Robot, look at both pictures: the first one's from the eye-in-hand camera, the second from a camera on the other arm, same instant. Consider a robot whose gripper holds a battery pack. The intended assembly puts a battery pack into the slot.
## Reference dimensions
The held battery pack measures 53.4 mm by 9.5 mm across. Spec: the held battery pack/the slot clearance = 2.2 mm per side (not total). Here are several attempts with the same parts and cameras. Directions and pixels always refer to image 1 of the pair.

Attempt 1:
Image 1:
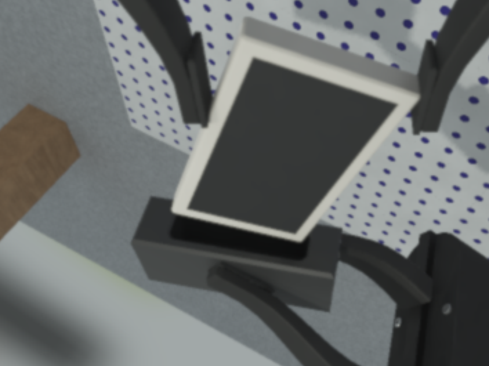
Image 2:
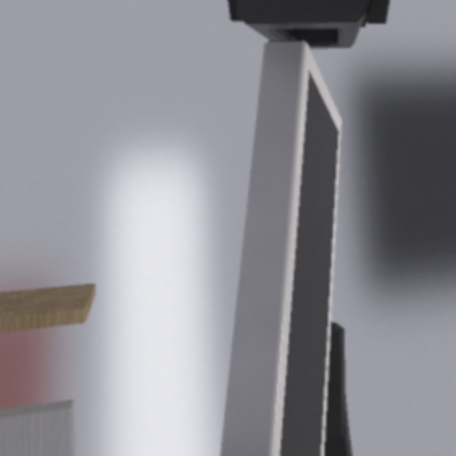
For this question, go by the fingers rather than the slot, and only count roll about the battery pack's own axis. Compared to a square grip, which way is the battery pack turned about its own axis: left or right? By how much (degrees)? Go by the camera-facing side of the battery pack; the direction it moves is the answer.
0 degrees

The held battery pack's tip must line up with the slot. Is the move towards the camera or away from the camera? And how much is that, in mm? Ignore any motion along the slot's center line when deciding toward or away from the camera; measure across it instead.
0 mm
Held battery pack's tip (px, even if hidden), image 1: (240, 218)
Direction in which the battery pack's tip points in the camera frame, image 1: [-0.38, 0.54, 0.75]

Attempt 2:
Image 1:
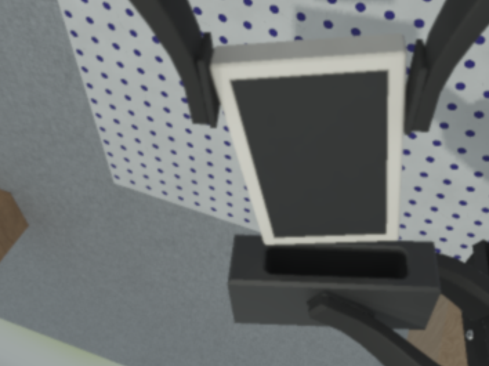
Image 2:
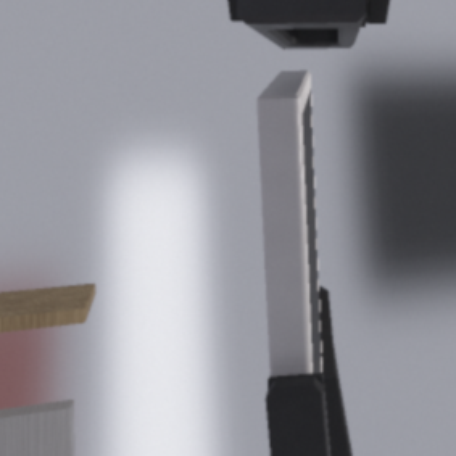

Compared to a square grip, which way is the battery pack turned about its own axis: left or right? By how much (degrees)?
0 degrees

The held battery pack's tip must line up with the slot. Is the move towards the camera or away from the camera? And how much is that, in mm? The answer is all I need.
Towards, 6 mm
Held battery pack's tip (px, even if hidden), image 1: (330, 233)
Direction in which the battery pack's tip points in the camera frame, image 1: [0.10, 0.63, 0.77]

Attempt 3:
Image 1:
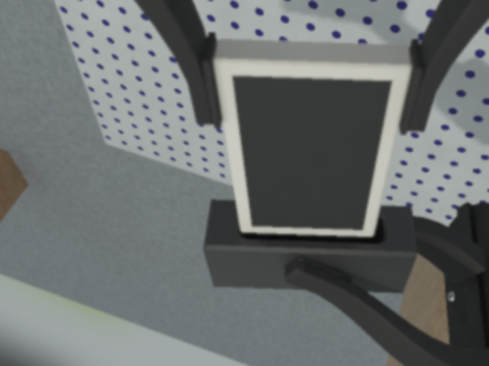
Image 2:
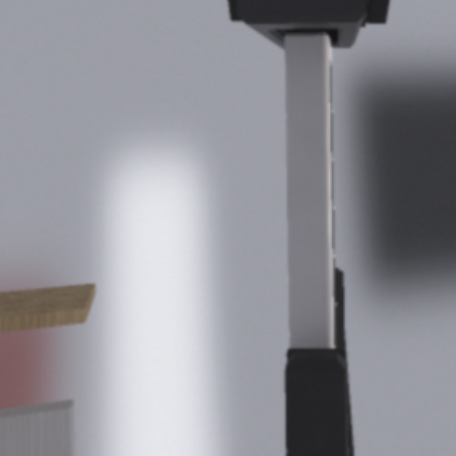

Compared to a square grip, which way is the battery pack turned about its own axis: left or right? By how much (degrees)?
0 degrees

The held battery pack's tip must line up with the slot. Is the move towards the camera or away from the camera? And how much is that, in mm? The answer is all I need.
0 mm
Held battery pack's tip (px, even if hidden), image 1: (307, 224)
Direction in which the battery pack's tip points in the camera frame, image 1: [-0.02, 0.58, 0.81]

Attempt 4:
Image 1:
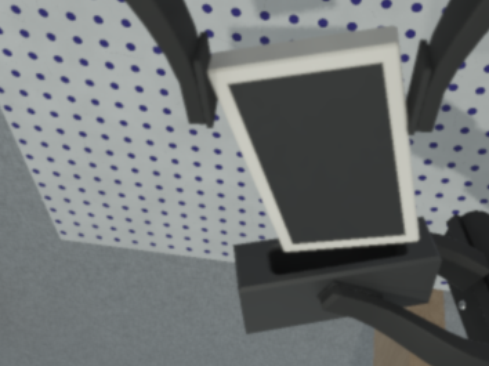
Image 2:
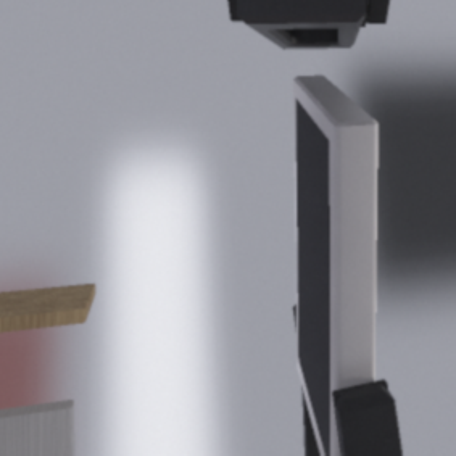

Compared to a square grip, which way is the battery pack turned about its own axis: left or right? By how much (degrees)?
Left, 1 degree

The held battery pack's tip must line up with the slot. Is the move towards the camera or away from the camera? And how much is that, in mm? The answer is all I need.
Away, 3 mm
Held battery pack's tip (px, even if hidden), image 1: (350, 237)
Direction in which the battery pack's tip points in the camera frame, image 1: [0.20, 0.65, 0.74]
